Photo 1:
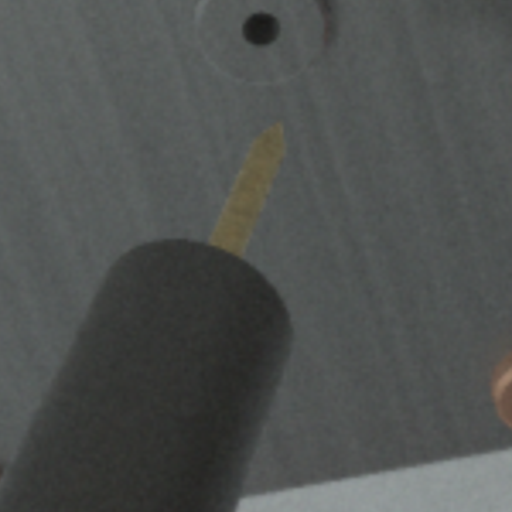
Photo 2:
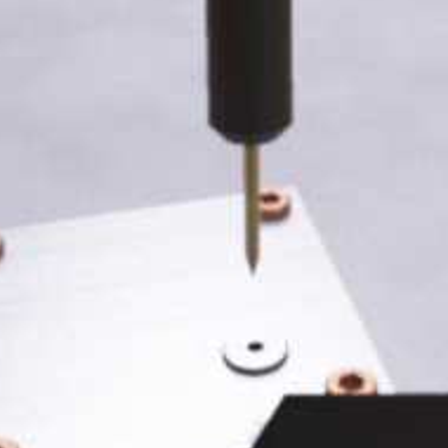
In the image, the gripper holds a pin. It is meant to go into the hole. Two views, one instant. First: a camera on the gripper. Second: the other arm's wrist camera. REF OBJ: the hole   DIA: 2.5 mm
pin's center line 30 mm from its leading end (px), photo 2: (249, 46)
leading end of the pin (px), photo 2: (253, 277)
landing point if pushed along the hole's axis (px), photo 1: (275, 30)
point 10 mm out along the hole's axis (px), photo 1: (263, 107)
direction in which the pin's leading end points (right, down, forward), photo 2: [-0.01, 0.98, 0.20]
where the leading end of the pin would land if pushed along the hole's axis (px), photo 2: (254, 351)
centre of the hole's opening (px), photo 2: (255, 346)
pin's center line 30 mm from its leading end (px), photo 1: (143, 440)
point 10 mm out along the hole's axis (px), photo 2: (254, 285)
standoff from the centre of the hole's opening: 11.8 mm

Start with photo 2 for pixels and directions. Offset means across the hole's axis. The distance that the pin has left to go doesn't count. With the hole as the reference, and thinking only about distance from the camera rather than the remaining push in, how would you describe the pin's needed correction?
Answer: Further from the camera
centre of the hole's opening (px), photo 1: (261, 29)
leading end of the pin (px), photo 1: (279, 123)

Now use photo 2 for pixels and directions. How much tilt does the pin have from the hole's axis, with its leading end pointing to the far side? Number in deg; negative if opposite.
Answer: -14

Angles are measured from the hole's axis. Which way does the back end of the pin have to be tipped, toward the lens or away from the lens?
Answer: Toward the lens

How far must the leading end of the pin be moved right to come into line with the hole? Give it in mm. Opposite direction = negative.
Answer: 0.1

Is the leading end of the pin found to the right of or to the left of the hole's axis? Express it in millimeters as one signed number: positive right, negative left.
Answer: -0.1
